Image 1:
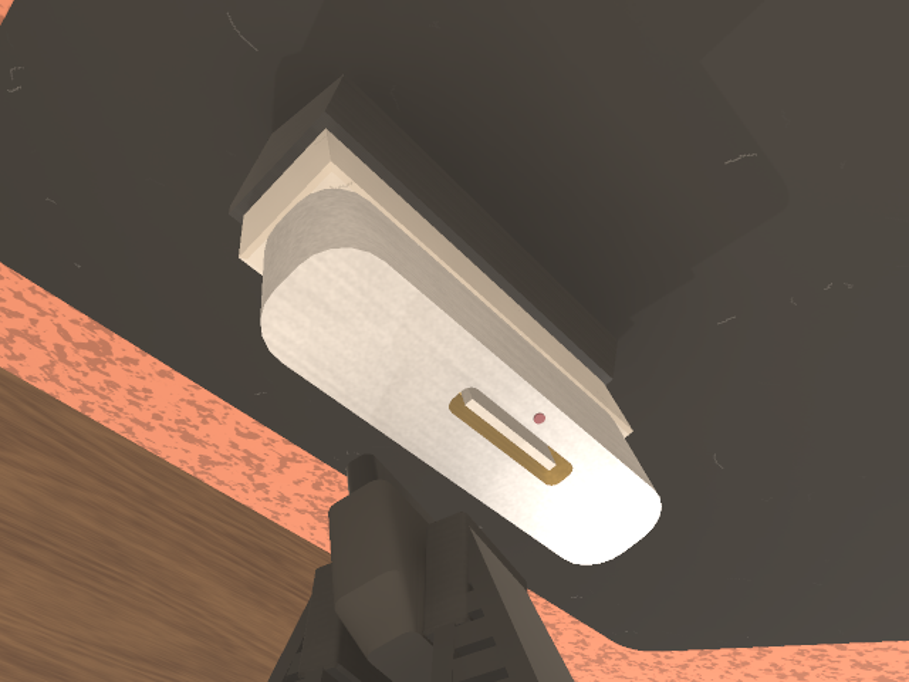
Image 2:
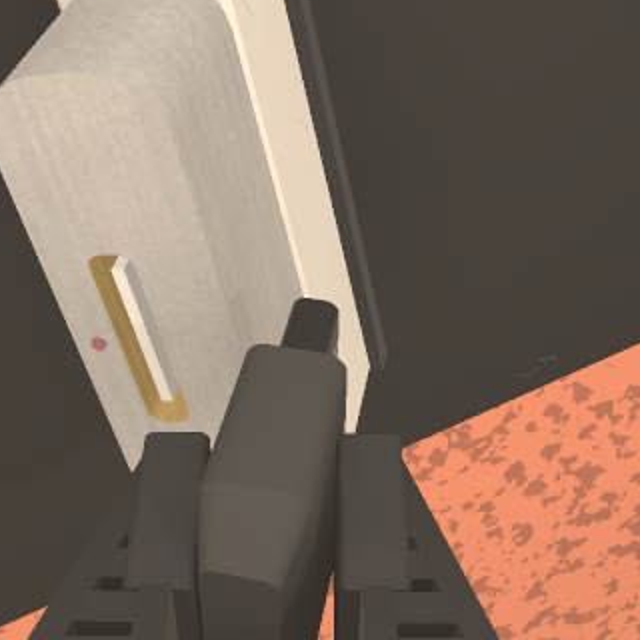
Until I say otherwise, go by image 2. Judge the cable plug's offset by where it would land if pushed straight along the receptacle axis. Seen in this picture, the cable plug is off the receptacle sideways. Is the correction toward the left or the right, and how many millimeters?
Toward the left, 22 mm

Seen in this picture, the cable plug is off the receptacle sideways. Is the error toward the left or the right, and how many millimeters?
Toward the right, 22 mm

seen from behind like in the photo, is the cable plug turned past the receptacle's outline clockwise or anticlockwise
clockwise

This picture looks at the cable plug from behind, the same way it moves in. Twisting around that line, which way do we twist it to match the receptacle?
Counterclockwise.

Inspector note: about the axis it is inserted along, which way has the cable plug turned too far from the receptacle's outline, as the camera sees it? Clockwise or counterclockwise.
clockwise
